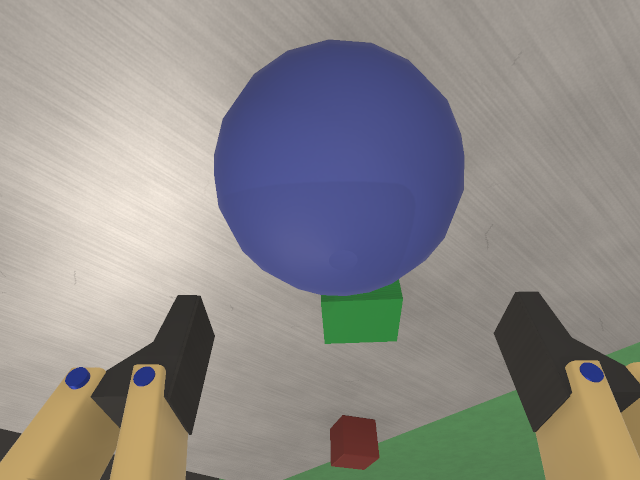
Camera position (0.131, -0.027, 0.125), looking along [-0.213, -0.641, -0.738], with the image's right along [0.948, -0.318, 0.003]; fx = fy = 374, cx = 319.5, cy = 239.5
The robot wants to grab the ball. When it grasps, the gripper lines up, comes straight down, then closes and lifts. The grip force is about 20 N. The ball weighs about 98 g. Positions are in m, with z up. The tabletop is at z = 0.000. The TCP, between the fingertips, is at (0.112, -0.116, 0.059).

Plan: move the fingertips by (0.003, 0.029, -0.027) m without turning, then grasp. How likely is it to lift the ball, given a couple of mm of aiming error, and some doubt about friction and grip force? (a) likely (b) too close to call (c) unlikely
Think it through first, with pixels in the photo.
Open fingertips: (185, 184) and (478, 180)
Their height above the table: 0.032 m
Way in: clear.
The fingers overlap it by 0.036 m from their tips.
Width at the pads: 0.067 m
Once gripped, the pads press on it head-on.
Weight: about 98 g
Center of mass: (337, 174), 0.004 m horizontally from the middle of where it's gripped
The pads can hold that.
Answer: a

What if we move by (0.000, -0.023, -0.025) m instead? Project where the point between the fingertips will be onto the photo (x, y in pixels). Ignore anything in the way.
(366, 294)

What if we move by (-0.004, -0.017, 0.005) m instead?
(359, 361)

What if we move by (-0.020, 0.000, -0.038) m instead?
(296, 243)

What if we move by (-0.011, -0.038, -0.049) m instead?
(346, 279)

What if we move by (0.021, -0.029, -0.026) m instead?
(423, 292)

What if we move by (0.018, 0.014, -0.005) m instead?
(404, 257)
